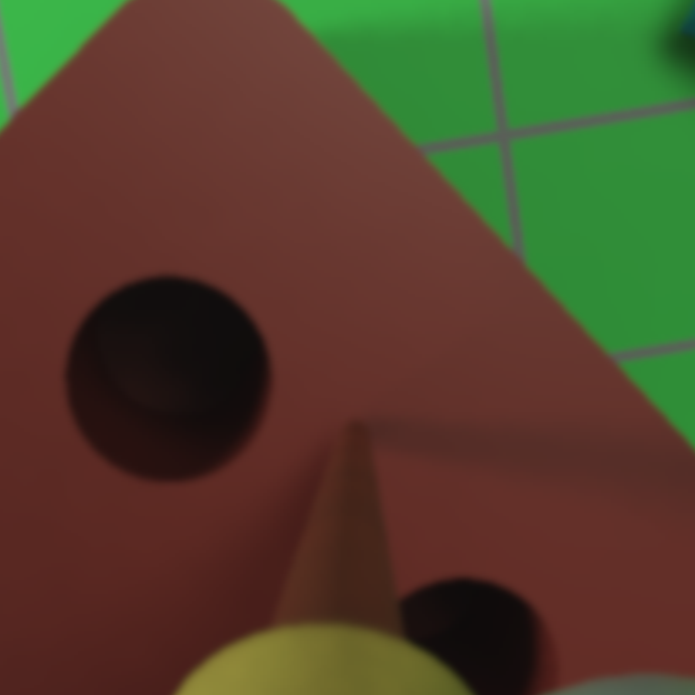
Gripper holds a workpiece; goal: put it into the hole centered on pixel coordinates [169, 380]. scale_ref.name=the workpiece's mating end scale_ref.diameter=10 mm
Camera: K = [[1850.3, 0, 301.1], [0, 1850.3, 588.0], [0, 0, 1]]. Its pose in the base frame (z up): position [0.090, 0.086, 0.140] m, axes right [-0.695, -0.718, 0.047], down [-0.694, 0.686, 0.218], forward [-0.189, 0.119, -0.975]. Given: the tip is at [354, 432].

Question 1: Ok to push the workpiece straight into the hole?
No. Swing the workpiece's back end 6 degrees to the right and 18 degrees toward the top of the picture, pivoting on its tip. Shift the workpiece 12.8 mm to the left and 3.6 mm toward the top of the picture. Then slide it straight in.
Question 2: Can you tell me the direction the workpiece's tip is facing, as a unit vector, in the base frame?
[0.15, -0.29, -0.94]
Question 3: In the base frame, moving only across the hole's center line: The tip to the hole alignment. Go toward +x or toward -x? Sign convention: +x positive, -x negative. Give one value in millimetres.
11.5
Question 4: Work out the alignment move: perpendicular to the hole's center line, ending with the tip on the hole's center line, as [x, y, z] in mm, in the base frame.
[11.5, 6.7, 0.0]
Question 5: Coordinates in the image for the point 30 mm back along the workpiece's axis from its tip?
[334, 668]
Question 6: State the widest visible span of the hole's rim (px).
209 px
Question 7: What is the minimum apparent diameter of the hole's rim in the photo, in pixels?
205 px
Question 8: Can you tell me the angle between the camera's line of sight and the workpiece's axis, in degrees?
26 degrees
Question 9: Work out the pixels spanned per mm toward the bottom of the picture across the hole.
14.5
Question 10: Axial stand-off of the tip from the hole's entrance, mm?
Hard to tell when looking along the axis: about 0 to 12 mm. A look from the side would help.
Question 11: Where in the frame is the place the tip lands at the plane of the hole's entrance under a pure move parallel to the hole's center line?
[354, 431]
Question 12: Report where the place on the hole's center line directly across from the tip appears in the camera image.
[168, 381]
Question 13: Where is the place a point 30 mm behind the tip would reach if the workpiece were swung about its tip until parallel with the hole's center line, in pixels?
[396, 508]
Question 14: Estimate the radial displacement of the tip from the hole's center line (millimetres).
13.3 mm
